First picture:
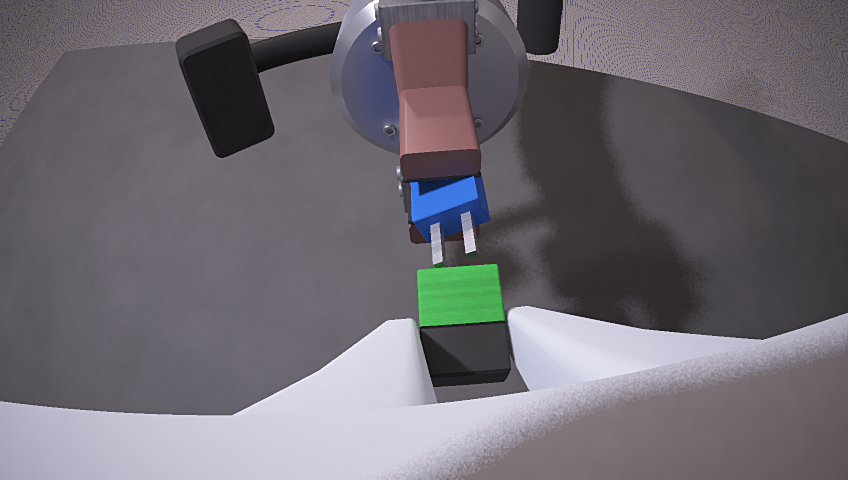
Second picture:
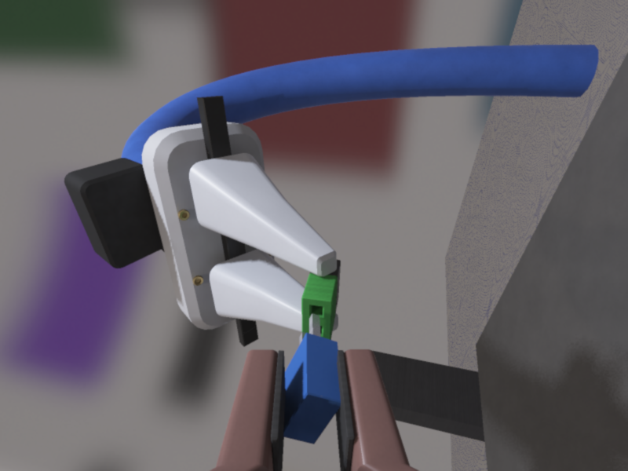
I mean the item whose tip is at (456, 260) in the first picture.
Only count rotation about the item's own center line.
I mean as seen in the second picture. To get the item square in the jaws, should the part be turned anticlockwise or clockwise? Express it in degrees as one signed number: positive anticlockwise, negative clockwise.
22
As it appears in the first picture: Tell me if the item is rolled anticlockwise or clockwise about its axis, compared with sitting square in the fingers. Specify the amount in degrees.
Anticlockwise, 22°
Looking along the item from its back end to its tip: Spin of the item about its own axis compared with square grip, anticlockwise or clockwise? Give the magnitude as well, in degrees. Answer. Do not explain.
Clockwise, 22°
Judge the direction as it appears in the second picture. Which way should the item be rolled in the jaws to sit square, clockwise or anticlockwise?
Anticlockwise
